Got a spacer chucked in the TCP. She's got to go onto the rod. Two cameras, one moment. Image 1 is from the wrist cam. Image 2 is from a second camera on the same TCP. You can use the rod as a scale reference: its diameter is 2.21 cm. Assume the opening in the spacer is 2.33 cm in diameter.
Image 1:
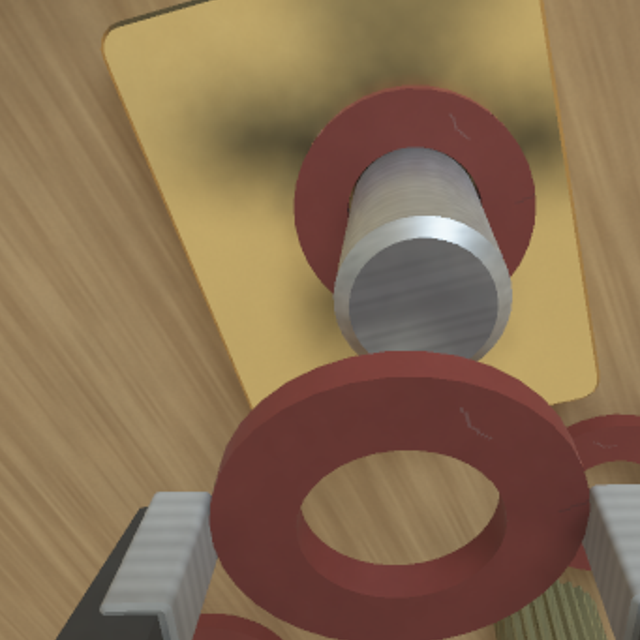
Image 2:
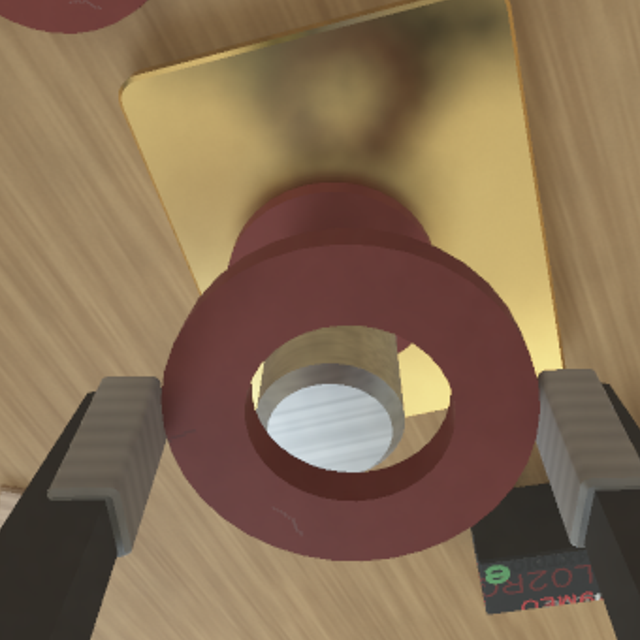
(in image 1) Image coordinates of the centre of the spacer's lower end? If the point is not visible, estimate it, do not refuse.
(400, 498)
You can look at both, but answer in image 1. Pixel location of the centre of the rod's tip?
(423, 309)
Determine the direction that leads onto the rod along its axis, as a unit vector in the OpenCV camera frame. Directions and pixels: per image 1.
[-0.02, -0.44, 0.90]
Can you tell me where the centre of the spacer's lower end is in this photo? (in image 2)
(351, 392)
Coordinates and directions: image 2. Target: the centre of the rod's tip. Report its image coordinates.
(329, 433)
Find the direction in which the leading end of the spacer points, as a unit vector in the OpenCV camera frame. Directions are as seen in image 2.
[0.02, -0.34, 0.94]
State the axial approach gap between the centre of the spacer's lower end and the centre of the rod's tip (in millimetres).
12.5 mm
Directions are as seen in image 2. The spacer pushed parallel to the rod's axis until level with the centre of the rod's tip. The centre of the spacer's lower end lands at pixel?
(350, 328)
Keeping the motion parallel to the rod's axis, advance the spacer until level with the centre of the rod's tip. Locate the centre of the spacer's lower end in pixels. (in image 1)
(399, 435)
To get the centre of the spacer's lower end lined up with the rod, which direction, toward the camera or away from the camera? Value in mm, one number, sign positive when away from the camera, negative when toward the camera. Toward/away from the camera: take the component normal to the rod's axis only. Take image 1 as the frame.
-18.3
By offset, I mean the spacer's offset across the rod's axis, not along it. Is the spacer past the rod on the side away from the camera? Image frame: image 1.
Yes
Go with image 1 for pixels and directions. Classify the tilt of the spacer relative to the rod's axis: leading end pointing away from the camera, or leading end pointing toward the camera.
toward
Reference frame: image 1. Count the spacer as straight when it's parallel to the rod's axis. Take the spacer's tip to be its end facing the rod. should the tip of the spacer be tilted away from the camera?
yes
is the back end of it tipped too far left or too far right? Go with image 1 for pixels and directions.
right
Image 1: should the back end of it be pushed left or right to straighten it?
left
